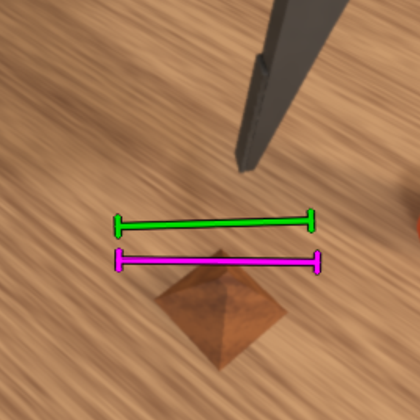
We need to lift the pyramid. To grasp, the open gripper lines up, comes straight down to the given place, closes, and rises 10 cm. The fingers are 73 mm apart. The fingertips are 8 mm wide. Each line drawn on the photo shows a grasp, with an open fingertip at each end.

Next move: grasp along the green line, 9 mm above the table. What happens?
The fingers miss it, and close on air.
